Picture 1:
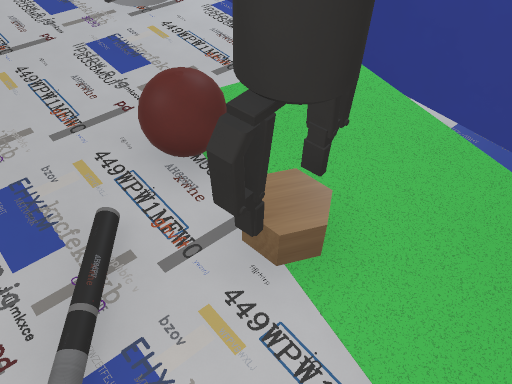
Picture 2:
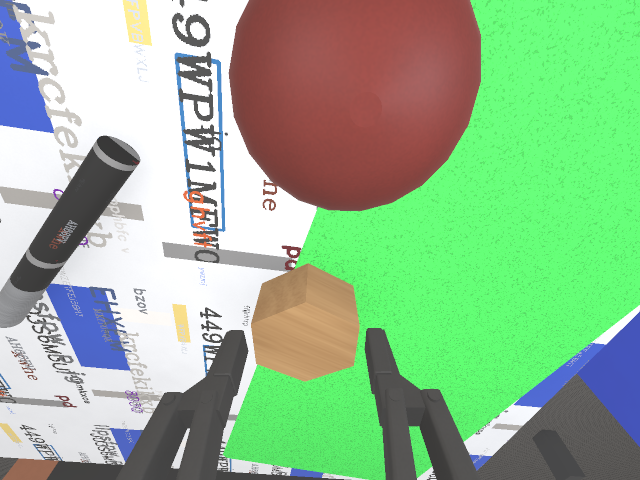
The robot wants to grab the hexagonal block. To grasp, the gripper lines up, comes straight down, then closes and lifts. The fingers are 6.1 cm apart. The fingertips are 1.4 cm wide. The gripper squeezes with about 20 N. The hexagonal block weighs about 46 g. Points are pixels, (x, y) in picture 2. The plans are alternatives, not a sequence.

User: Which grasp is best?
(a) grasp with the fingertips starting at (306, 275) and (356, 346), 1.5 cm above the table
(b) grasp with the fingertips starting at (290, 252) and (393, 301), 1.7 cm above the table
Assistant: (a)

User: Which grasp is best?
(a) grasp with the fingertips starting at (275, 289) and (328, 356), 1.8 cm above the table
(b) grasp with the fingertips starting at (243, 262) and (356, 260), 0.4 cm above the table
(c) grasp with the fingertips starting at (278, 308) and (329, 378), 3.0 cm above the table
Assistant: (a)

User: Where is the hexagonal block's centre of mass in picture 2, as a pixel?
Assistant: (306, 323)

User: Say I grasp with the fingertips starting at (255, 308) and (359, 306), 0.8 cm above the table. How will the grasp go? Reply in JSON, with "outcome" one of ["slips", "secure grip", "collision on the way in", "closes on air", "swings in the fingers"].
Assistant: {"outcome": "secure grip"}

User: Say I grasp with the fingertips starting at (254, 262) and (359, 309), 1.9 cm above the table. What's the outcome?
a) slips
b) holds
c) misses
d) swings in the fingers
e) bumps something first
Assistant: e

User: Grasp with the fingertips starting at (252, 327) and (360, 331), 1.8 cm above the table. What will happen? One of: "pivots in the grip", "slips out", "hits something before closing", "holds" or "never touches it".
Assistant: holds

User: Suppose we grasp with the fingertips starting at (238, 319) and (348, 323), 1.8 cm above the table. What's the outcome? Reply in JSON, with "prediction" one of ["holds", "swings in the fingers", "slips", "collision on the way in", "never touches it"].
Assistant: {"prediction": "collision on the way in"}

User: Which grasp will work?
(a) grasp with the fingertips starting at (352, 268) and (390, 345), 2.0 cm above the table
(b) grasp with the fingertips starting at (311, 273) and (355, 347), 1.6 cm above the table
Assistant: (b)
